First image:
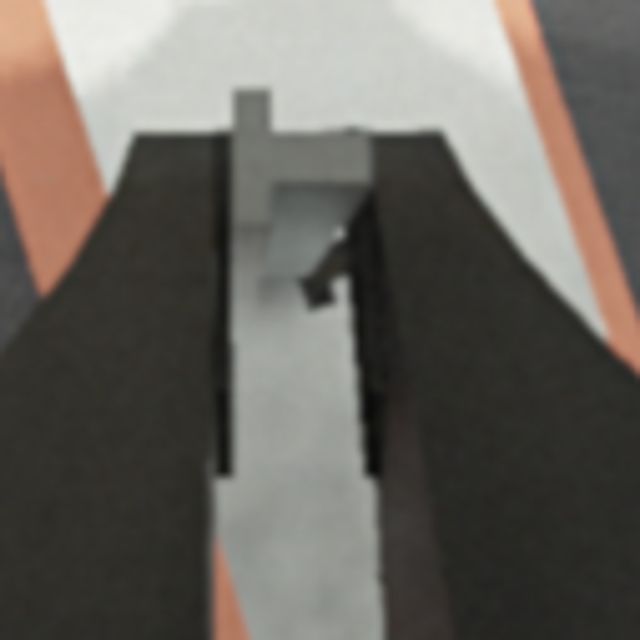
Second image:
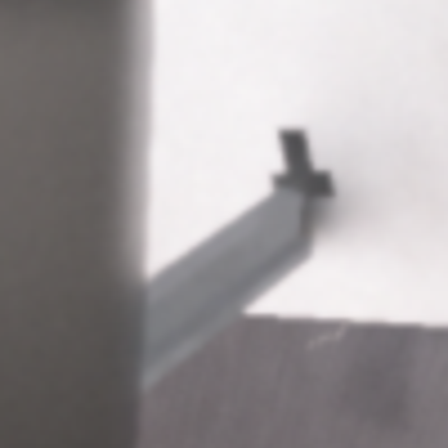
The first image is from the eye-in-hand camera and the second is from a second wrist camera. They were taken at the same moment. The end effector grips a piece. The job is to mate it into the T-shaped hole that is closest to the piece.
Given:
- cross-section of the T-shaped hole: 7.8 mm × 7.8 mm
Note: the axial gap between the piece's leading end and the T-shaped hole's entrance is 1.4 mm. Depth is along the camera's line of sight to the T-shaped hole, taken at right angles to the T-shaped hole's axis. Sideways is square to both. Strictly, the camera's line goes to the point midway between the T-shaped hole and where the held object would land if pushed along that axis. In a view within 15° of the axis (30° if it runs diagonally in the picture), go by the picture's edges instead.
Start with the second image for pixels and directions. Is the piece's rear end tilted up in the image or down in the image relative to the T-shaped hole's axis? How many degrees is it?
0°
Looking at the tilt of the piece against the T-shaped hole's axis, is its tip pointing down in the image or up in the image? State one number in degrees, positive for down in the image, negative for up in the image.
0
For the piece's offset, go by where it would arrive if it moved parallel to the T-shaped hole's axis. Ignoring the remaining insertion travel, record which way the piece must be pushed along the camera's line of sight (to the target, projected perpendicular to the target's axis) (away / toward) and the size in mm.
Toward, 4 mm
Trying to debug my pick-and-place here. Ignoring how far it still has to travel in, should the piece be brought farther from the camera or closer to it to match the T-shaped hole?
Closer
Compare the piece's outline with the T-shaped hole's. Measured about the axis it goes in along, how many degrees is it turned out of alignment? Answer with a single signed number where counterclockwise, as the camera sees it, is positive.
-18 degrees
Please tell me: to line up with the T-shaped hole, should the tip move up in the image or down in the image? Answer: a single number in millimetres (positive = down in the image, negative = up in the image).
-4
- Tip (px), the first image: (269, 261)
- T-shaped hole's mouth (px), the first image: (335, 259)
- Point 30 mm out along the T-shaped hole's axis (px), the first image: (356, 234)
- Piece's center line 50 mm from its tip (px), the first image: (284, 213)
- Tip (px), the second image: (289, 218)
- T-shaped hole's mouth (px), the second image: (297, 162)
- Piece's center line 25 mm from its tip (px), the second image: (165, 308)
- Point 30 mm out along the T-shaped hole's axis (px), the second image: (145, 266)
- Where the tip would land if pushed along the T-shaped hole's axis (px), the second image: (295, 214)
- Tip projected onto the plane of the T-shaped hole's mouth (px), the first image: (269, 262)
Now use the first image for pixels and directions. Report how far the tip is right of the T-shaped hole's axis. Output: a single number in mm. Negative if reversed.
-6
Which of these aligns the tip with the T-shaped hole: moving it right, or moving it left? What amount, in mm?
Right, 6 mm
